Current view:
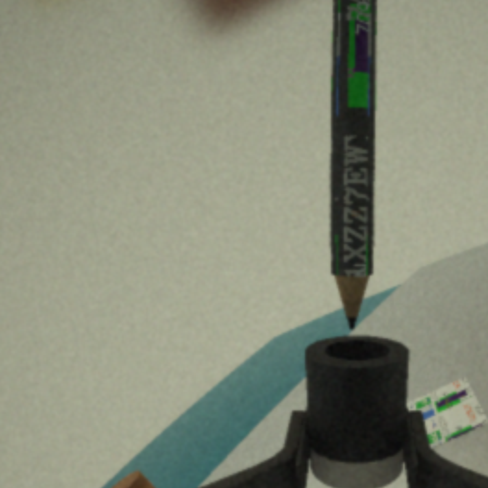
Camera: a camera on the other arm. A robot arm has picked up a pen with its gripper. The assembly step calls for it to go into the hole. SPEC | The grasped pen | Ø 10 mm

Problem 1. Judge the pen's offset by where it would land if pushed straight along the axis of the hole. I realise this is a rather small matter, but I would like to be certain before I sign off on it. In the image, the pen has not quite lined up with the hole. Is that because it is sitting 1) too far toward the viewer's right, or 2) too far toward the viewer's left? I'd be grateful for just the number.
2
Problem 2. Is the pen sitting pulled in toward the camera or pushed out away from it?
Pushed out away from the camera, 2.4 mm.
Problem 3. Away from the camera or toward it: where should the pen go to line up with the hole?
Toward it
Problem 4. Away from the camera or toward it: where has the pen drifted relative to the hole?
Away from it
